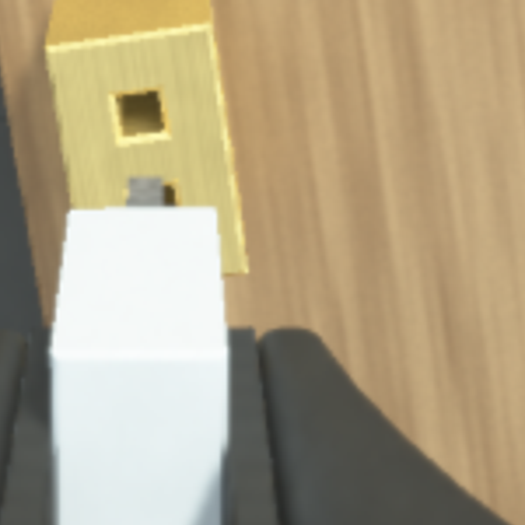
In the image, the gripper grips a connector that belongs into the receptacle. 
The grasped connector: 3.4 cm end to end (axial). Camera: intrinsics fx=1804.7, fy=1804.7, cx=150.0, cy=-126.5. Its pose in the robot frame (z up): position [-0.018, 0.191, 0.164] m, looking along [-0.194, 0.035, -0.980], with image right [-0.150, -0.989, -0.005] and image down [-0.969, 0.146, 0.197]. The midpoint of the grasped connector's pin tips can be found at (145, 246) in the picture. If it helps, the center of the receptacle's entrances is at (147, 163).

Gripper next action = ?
Twist the connector 8 degrees counterclockwise, as seen from its tail end. Then slide it straight in.
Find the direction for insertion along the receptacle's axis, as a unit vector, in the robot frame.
[0.00, 0.00, -1.00]
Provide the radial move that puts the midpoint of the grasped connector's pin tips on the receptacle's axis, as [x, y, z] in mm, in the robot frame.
[-0.3, 0.0, 0.0]
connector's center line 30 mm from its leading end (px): (141, 467)
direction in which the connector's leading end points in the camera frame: [0.01, -0.20, 0.98]
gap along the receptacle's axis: 17.1 mm
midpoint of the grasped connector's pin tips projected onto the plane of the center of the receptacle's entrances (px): (147, 160)
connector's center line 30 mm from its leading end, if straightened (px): (141, 467)
